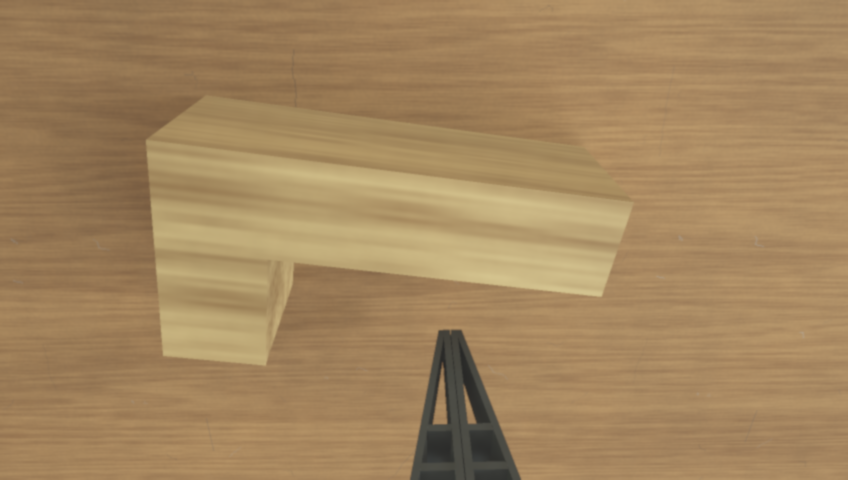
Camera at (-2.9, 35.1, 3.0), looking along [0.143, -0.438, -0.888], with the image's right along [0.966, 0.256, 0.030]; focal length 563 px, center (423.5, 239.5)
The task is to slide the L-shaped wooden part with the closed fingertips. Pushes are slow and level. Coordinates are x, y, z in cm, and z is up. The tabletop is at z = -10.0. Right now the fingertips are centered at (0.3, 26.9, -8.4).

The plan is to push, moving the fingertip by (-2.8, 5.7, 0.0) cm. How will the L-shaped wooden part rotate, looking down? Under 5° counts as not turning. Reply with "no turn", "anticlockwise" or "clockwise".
anticlockwise

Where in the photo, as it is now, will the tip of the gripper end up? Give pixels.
(392, 90)

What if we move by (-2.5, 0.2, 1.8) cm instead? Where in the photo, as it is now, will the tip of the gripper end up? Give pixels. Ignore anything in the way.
(347, 363)

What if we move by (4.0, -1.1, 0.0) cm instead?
(581, 404)

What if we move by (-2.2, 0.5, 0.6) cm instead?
(366, 321)
